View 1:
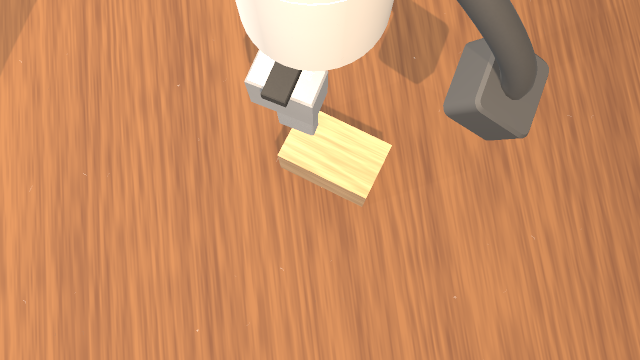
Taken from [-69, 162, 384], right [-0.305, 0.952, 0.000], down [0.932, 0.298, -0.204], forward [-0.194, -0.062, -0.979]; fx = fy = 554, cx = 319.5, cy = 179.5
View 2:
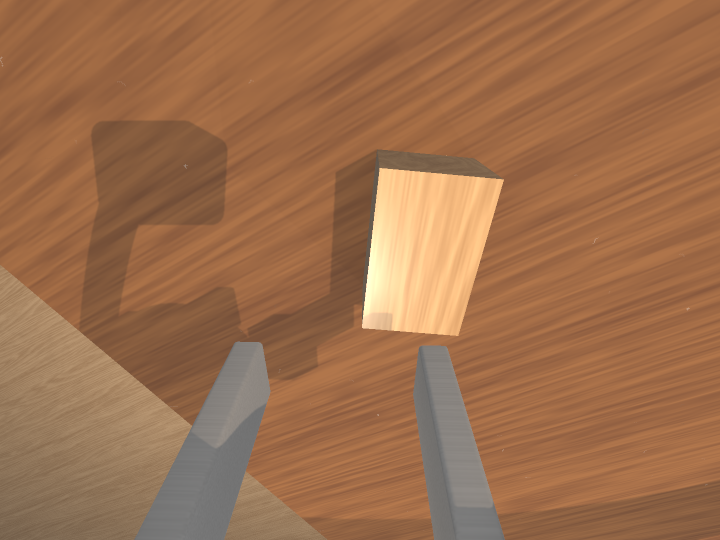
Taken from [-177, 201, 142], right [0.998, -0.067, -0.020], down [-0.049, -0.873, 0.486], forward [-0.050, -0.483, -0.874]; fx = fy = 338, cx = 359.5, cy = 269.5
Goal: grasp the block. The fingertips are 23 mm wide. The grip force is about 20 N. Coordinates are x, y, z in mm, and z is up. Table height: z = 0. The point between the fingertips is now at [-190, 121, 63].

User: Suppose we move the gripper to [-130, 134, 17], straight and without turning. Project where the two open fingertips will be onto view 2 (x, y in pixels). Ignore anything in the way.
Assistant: [433, 258] and [549, 259]

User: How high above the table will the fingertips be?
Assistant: 17 mm

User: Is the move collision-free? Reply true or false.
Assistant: false

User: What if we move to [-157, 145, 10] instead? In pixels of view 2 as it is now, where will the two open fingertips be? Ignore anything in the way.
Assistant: [366, 231] and [480, 233]

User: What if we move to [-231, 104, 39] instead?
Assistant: [192, 360] and [307, 362]

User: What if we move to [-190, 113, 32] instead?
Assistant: [290, 328] and [406, 330]

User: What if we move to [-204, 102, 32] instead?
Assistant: [261, 348] and [372, 350]
